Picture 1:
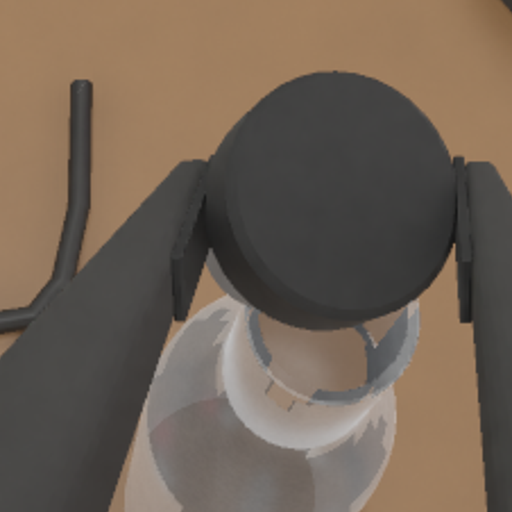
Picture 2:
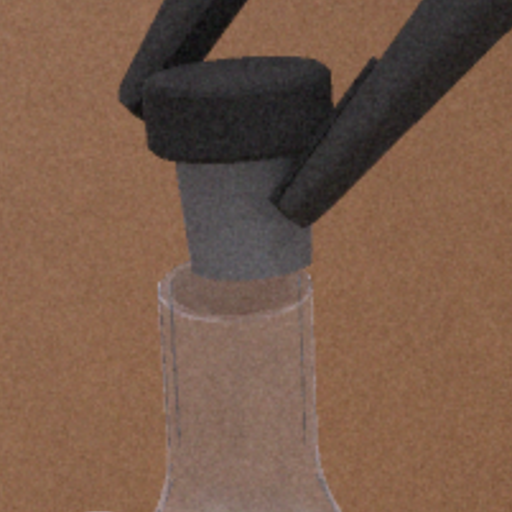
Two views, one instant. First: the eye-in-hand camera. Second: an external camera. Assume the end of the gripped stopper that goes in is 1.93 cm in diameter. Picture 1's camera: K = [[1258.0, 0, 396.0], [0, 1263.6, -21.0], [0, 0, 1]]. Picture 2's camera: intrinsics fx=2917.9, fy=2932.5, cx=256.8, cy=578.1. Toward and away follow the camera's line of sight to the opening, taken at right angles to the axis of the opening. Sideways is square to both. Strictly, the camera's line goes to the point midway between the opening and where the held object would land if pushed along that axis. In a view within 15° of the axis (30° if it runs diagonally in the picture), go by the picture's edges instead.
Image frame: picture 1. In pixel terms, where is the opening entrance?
(334, 312)
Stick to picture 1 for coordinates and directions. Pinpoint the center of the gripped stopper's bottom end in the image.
(269, 238)
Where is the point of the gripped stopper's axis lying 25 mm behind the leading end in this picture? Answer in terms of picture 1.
(340, 195)
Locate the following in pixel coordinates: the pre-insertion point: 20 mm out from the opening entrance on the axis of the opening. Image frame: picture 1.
(364, 263)
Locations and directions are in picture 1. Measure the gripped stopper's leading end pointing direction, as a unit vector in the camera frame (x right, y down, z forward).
[-0.39, 0.36, 0.85]
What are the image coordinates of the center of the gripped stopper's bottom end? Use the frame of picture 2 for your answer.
(252, 265)
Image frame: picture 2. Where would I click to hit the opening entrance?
(234, 284)
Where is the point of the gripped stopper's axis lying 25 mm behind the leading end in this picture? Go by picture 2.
(237, 93)
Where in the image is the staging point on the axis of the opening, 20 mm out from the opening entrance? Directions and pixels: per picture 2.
(228, 161)
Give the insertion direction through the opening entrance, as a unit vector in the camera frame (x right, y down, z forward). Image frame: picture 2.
[0.04, 0.84, 0.53]
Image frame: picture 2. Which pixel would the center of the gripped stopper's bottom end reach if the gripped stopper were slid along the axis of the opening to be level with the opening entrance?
(254, 319)
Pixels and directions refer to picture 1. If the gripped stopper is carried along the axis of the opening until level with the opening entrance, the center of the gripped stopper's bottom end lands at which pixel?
(260, 260)
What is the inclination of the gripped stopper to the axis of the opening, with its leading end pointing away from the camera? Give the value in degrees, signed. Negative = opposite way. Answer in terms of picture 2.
-13
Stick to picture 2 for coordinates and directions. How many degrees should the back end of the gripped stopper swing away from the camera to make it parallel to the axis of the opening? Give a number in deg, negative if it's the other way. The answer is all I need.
-13
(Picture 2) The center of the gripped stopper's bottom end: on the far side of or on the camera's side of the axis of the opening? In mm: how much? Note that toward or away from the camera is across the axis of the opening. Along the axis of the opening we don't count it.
camera's side, 11 mm
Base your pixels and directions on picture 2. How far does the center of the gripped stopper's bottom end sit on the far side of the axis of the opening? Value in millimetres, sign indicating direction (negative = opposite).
-11
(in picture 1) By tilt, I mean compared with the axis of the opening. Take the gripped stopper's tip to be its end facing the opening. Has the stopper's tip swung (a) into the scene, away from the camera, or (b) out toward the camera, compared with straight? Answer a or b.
a
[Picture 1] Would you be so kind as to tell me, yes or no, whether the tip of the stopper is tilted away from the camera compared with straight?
Yes
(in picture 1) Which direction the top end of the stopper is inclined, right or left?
It is inclined to the right.
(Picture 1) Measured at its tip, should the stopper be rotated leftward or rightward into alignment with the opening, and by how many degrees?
Rightward, 13°
